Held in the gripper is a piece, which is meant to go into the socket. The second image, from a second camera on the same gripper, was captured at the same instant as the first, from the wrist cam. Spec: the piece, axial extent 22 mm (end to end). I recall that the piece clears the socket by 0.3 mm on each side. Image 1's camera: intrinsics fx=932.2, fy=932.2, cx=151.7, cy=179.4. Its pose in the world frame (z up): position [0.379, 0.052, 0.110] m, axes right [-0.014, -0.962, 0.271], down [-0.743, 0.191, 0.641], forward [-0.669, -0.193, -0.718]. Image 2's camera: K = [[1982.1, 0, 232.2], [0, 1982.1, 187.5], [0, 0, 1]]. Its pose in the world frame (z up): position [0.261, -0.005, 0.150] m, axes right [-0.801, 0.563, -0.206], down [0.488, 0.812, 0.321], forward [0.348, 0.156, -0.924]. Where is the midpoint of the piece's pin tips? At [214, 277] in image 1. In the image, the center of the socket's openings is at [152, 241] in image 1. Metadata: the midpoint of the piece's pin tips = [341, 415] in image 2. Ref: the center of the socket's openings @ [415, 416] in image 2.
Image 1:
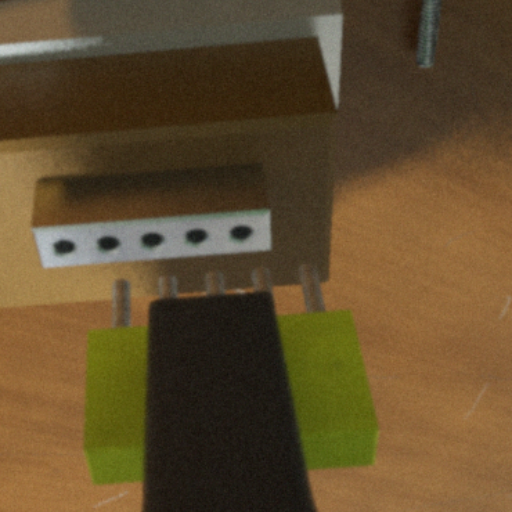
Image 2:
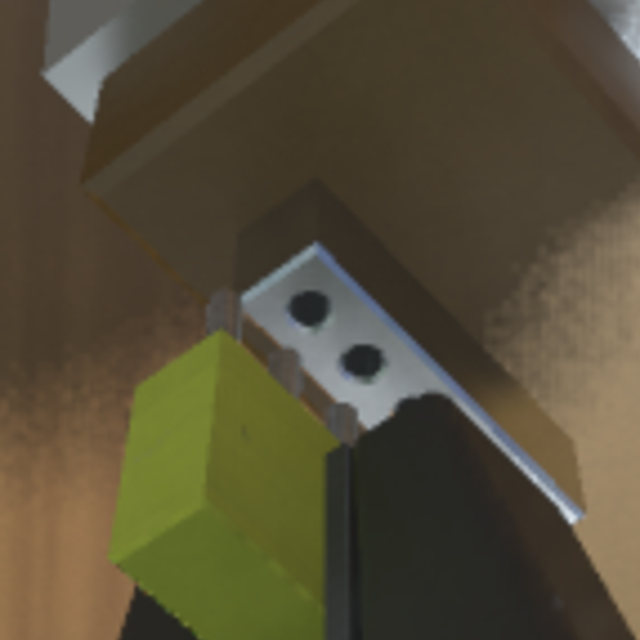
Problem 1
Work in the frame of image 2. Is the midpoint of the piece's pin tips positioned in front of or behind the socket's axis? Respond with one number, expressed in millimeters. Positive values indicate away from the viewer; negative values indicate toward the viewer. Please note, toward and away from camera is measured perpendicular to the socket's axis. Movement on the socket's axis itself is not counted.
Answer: -5
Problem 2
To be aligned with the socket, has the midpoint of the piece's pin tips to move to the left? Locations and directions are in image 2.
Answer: No
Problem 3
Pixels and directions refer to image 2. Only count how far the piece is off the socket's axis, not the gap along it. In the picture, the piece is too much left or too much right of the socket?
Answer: Too much left
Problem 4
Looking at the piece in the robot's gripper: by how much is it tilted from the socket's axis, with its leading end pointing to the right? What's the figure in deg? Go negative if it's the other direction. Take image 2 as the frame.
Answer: +1
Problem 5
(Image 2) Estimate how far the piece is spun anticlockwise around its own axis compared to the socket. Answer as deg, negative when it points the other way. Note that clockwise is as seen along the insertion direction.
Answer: 0
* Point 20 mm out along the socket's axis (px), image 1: [156, 390]
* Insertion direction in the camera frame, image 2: [0.04, -0.51, 0.86]
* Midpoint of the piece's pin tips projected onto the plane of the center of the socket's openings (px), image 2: [341, 352]
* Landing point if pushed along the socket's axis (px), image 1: [210, 234]
